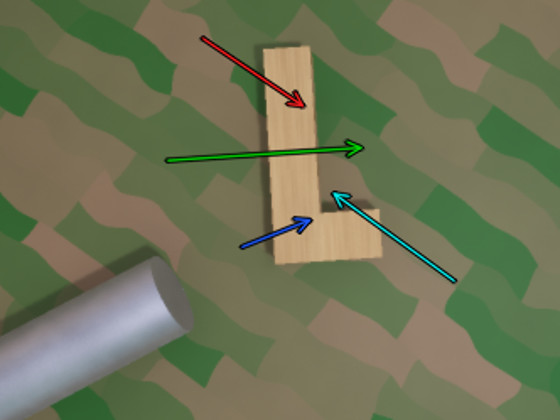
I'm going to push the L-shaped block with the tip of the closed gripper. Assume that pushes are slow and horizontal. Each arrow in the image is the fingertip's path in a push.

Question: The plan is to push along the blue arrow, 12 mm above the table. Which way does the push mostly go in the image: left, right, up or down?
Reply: right

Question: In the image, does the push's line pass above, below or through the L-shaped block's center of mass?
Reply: Below it

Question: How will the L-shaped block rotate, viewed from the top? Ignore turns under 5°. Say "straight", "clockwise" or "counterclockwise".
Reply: counterclockwise
